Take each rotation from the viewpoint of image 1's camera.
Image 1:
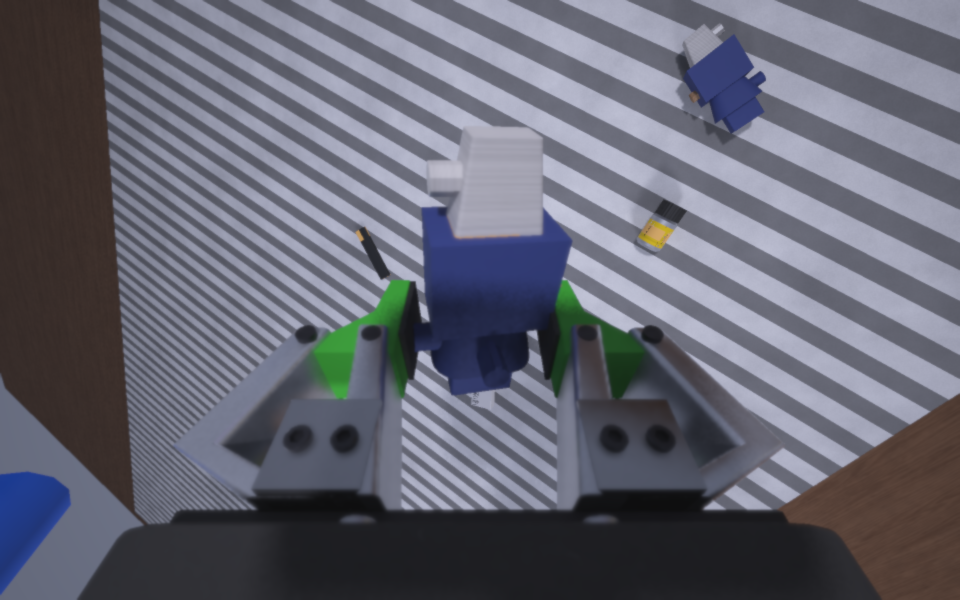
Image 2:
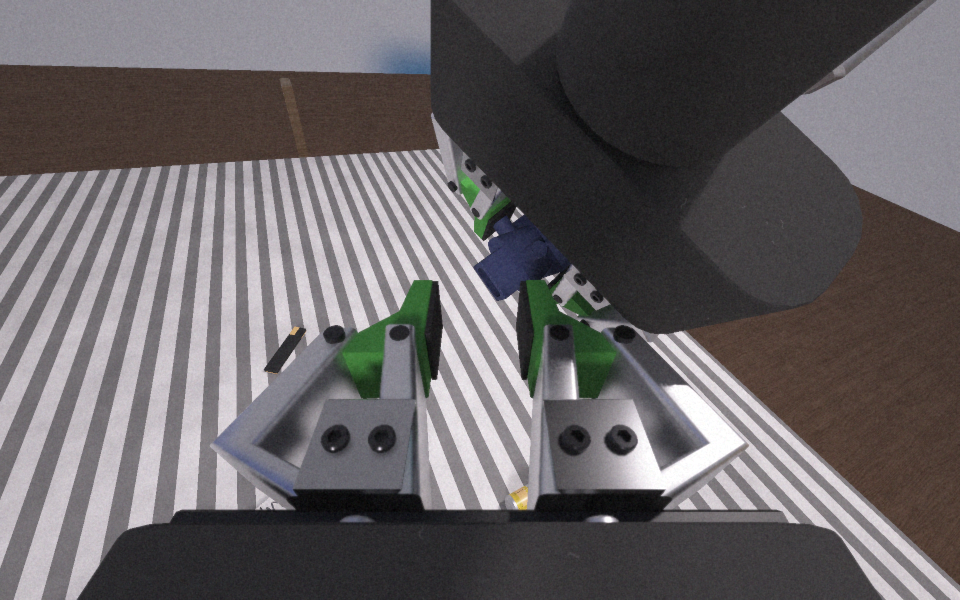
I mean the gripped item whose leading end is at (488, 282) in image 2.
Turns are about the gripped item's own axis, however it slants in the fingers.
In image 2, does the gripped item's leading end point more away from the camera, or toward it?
toward
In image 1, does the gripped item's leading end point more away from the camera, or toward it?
away
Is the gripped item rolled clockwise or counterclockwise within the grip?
counterclockwise
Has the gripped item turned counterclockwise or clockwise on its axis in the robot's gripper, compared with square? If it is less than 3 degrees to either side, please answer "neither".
counterclockwise
